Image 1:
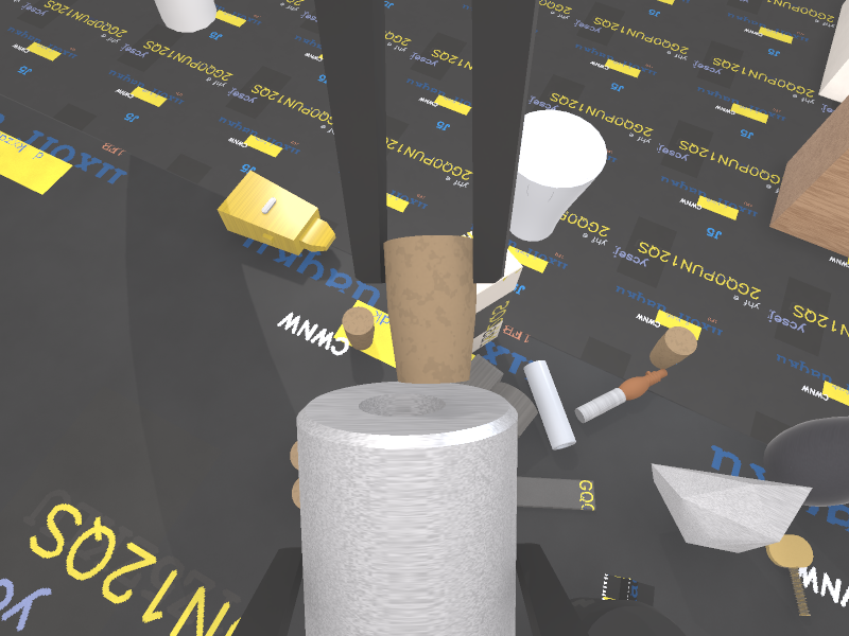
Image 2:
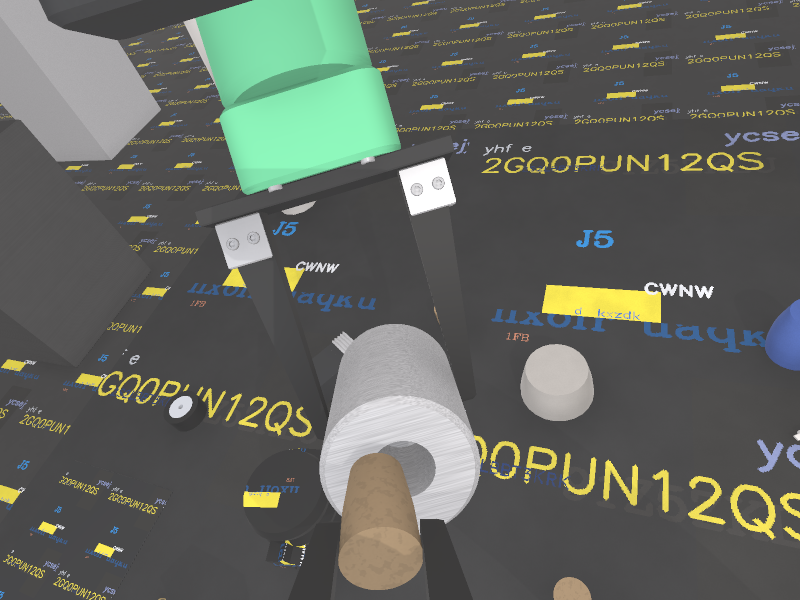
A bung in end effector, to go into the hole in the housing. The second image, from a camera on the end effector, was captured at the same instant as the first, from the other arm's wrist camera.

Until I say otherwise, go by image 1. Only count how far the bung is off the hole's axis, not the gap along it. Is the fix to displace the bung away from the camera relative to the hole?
Yes
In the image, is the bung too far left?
No
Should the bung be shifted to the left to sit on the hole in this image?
Yes
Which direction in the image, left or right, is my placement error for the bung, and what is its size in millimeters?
Right, 7.4 mm
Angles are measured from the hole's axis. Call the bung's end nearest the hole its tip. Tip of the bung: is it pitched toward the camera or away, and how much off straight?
Toward, 7°
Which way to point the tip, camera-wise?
Away from the camera.
